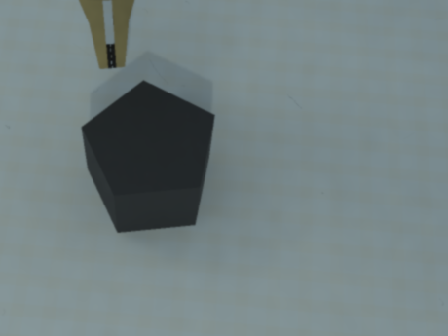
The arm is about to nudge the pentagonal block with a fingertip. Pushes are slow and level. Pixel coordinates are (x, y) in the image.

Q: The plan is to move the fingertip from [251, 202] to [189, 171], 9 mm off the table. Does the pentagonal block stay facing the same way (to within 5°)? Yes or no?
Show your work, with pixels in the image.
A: In the image, it goes mostly left.
The center of mass is at [150, 161]. Projected to the push's height, it's at [150, 172].
The push's line passes above the center of mass.
Pushing left, above the center of mass, turns it counterclockwise.
Answer: No
